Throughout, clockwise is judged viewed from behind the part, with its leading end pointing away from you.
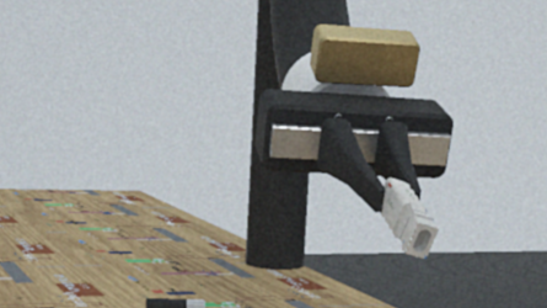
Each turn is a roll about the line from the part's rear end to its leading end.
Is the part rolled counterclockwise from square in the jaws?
Yes

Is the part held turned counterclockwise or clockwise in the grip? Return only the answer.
Counterclockwise

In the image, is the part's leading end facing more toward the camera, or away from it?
Toward
